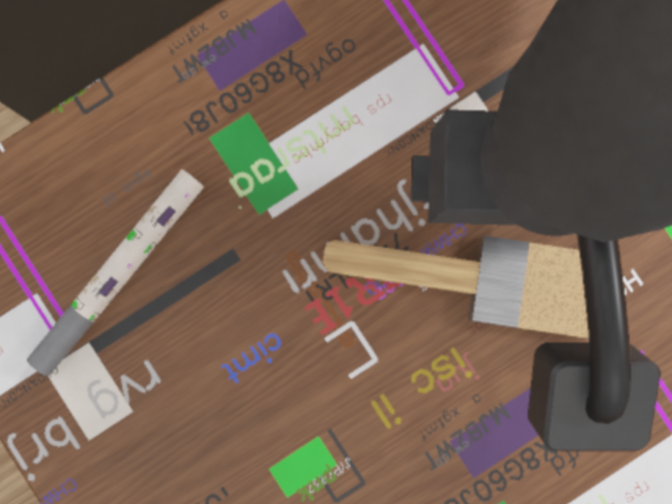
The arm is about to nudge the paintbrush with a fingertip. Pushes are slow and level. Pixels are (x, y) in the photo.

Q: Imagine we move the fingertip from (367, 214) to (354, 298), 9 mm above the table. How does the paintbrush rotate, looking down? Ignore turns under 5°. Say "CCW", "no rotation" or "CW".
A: CCW
